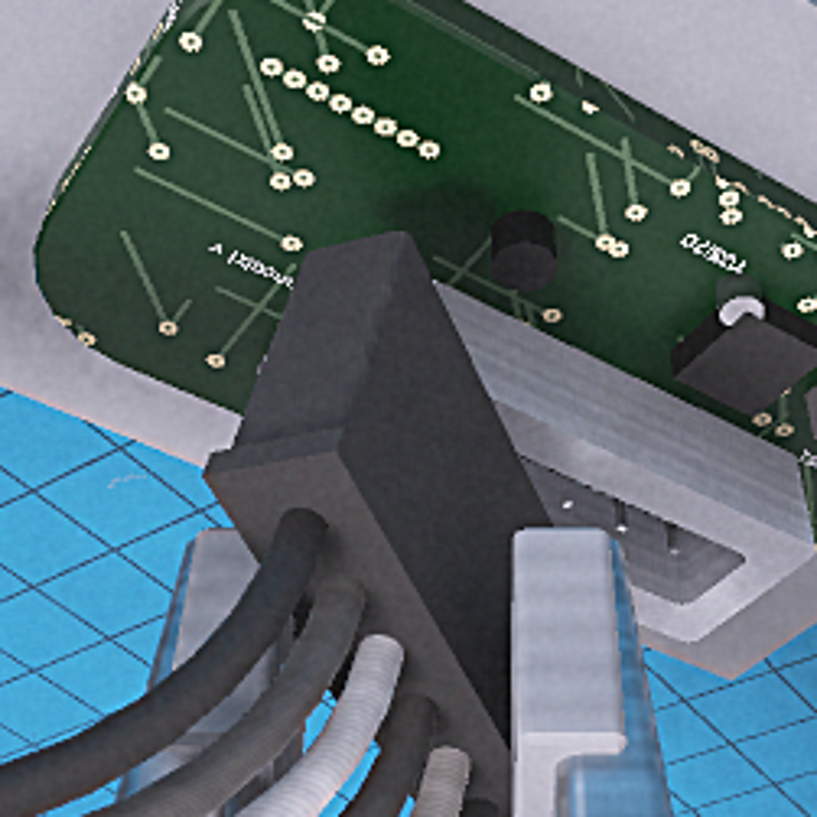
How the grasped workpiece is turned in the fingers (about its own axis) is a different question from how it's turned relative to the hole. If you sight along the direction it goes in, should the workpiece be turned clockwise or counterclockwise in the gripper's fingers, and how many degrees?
Clockwise, 21 degrees
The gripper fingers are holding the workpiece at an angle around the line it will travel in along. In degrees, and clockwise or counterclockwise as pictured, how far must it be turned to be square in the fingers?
21 degrees, clockwise
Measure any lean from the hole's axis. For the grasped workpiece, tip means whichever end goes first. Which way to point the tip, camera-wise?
Toward the camera.
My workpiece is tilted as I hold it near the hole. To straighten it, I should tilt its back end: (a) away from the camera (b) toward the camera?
a
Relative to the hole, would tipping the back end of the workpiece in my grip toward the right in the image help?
Yes
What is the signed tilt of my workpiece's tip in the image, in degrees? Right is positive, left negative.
8°
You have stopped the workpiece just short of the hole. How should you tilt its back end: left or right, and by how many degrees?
Right, 8°
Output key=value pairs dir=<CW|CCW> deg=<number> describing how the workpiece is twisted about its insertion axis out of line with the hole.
dir=CW deg=34
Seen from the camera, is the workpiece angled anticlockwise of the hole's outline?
No
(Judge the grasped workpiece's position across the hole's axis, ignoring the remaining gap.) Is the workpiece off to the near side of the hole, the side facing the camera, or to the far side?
near
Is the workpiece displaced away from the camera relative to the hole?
No
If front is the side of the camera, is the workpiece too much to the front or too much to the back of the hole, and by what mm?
Too much to the front, 14 mm.
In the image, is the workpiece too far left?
Yes
